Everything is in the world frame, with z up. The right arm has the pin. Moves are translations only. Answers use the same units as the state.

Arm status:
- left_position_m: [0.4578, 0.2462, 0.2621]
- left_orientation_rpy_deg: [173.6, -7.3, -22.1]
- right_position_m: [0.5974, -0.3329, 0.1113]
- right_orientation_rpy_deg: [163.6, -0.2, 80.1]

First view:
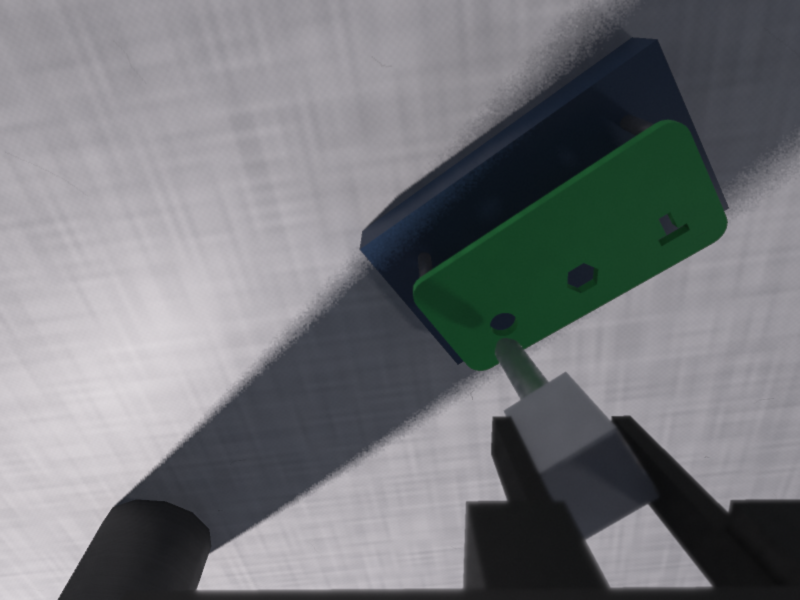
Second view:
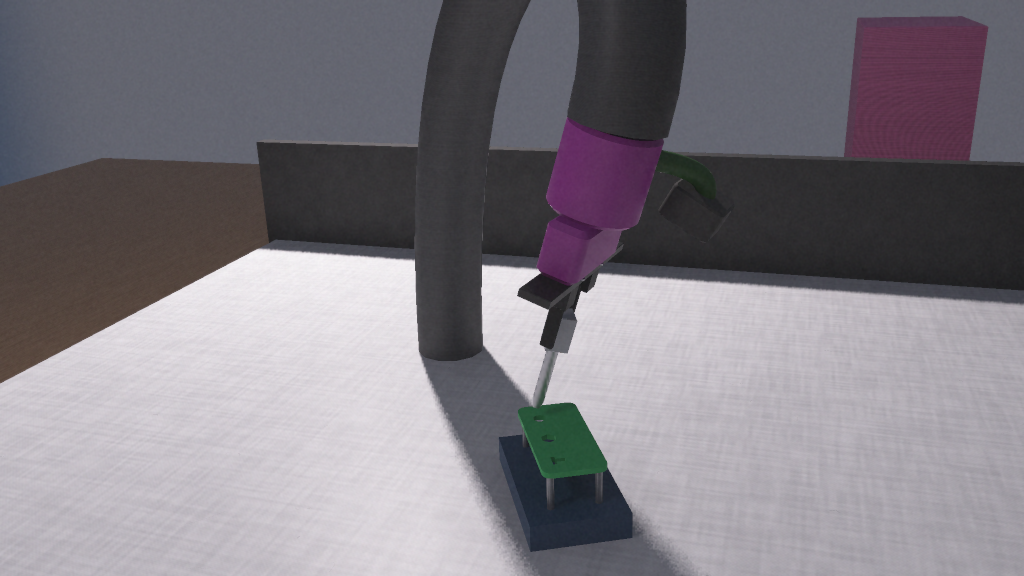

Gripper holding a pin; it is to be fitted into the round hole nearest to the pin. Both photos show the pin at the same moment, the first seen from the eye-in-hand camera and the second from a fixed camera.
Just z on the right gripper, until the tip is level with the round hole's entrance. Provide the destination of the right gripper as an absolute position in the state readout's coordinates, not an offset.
[0.5974, -0.3329, 0.1025]
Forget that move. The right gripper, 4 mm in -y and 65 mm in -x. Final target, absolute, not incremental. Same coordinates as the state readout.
[0.5324, -0.3369, 0.1113]
